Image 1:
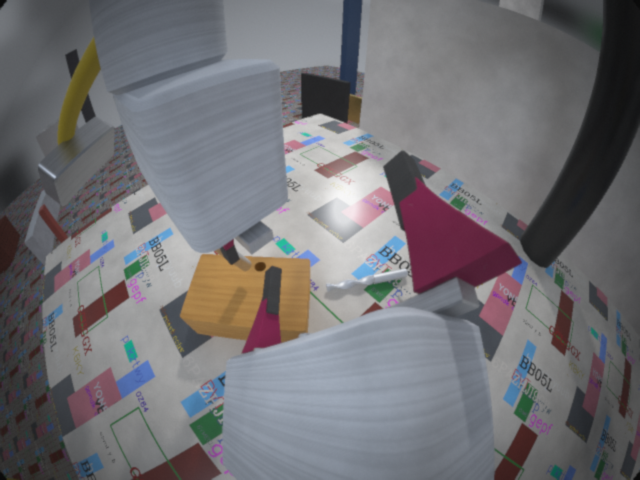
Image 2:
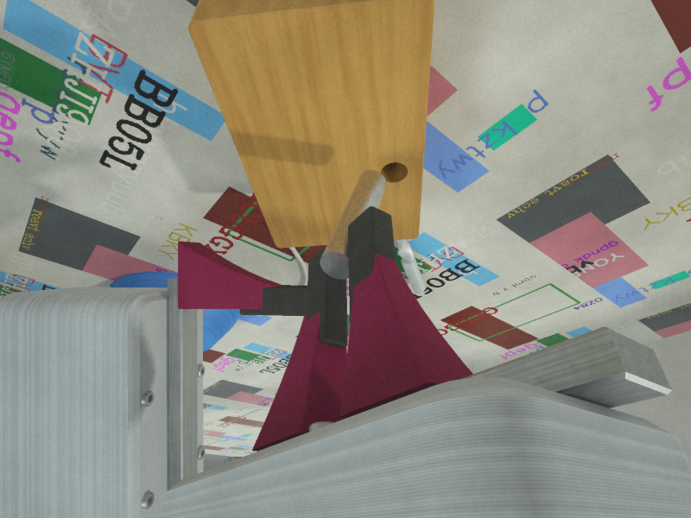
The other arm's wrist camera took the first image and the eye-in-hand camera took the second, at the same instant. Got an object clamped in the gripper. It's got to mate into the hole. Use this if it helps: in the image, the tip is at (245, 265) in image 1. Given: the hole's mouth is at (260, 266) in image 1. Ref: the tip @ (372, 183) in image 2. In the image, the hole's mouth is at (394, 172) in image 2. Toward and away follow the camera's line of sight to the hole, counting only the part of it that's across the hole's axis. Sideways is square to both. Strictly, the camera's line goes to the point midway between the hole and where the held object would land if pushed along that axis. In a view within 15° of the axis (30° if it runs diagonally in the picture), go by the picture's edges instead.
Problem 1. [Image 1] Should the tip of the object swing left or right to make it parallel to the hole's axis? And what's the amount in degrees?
19 degrees left
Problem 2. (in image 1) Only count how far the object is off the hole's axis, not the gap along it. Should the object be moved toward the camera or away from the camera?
away from the camera
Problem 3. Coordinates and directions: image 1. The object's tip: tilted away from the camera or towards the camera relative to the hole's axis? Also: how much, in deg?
7 degrees away
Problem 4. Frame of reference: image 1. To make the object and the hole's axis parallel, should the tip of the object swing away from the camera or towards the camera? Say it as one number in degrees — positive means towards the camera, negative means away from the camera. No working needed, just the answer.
+7
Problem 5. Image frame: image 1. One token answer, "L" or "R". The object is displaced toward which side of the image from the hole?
L
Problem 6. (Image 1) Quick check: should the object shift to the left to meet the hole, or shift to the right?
It should shift to the right.
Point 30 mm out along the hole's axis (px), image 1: (253, 242)
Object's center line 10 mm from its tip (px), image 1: (239, 260)
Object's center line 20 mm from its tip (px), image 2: (357, 218)
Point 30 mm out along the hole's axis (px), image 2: (401, 238)
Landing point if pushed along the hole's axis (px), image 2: (370, 158)
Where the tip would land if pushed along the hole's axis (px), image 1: (249, 274)
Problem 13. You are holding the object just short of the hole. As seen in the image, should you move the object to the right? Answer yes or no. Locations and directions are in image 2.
Yes
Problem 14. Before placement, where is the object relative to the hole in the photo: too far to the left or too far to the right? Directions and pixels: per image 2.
It's too far to the left.
